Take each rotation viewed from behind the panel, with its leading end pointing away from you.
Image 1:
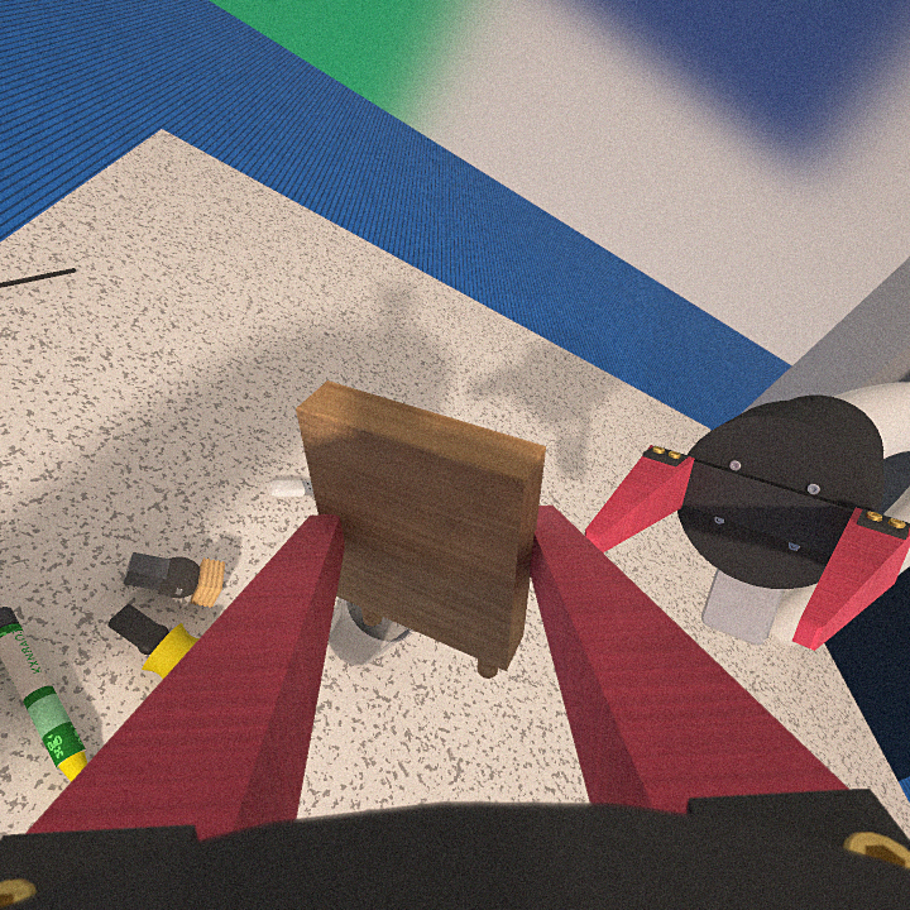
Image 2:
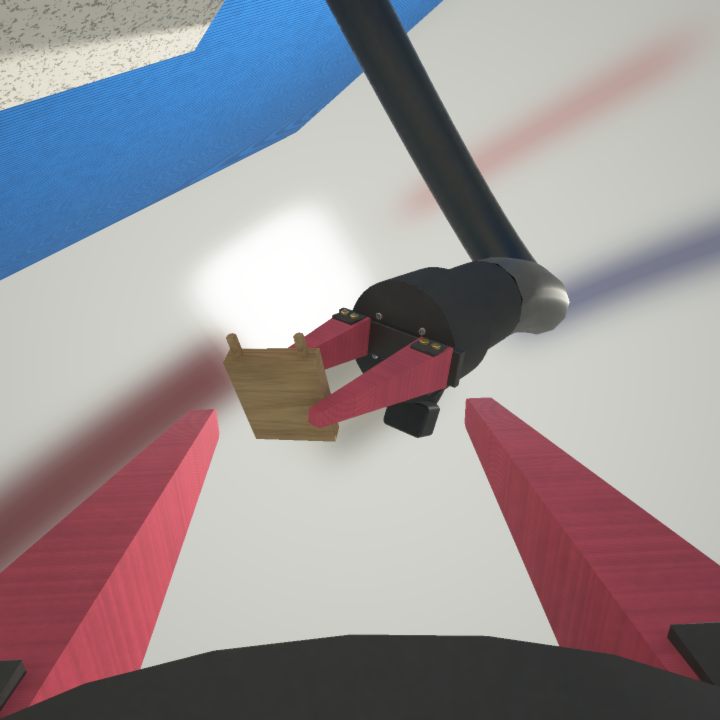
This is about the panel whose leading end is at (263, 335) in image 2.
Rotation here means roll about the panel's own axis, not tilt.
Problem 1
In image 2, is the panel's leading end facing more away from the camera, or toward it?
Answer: Toward
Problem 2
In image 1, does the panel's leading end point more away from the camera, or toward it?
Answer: Away
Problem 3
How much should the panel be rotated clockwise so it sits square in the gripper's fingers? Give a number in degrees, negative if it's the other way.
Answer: -30
